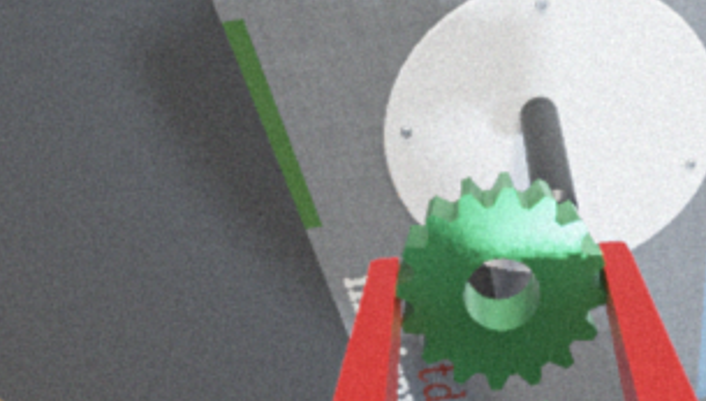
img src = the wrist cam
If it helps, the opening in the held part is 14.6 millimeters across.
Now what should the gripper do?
Swing the held part's rear end 3 deg to the left and 23 deg away from the viewer, pivoting on its leading end. Shift the held part 15.7 mm to the right and 25.5 mm away from the viewer. Then push it straight on.
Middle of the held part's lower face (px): (498, 268)
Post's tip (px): (556, 213)
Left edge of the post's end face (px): (540, 215)
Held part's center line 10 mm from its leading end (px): (500, 283)
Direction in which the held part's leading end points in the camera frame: [-0.02, -0.35, 0.93]
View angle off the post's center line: 37 deg
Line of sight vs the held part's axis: 18 deg
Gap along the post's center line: 49.4 mm
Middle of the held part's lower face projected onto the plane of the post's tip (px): (489, 144)
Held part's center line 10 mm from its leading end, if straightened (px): (501, 300)
